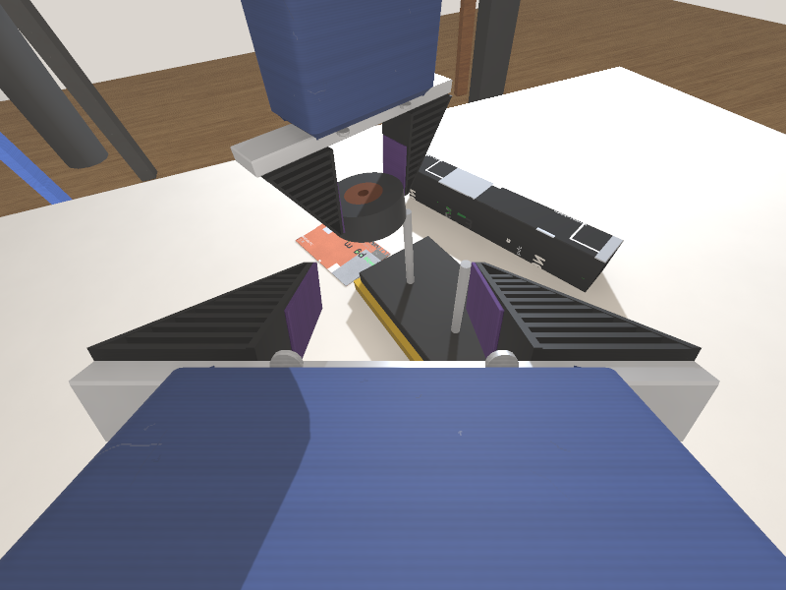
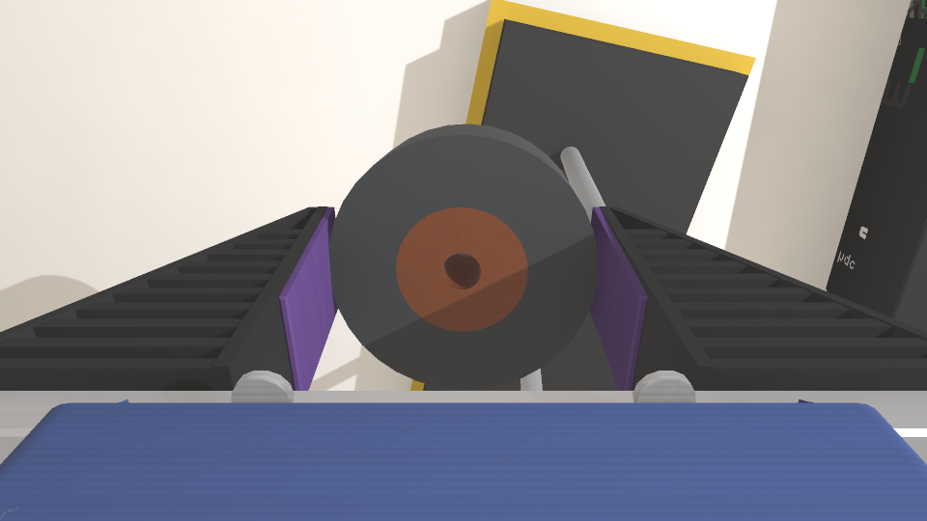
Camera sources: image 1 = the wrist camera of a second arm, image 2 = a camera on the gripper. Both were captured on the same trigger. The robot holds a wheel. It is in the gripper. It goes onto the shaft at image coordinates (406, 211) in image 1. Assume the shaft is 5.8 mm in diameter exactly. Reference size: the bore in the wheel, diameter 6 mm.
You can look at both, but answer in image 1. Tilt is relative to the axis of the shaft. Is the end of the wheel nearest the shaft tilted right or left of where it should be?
right

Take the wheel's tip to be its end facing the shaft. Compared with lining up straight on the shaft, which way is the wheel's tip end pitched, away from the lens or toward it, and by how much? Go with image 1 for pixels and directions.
Toward the lens, 4.3°

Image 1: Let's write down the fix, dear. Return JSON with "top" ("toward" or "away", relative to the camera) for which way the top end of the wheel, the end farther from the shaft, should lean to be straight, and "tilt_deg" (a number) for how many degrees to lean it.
{"top": "toward", "tilt_deg": 4.3}

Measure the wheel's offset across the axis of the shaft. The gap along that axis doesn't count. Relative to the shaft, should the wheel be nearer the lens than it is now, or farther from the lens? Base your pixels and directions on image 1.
Farther

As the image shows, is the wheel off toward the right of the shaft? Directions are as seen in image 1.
No

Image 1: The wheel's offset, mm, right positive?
-22 mm

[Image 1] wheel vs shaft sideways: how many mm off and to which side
22 mm, left
